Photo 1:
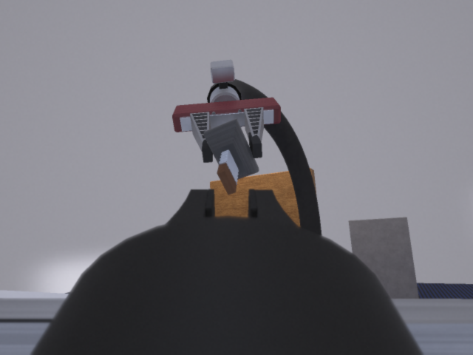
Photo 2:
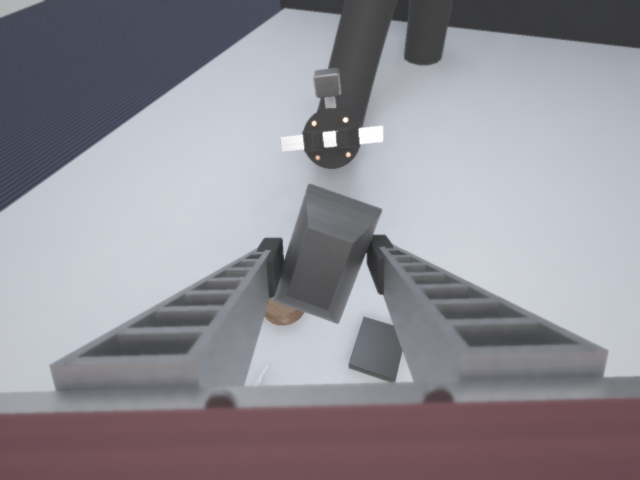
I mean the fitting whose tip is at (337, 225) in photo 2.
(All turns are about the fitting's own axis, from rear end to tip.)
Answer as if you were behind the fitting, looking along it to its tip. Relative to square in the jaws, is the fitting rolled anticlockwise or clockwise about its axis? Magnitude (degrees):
20° clockwise
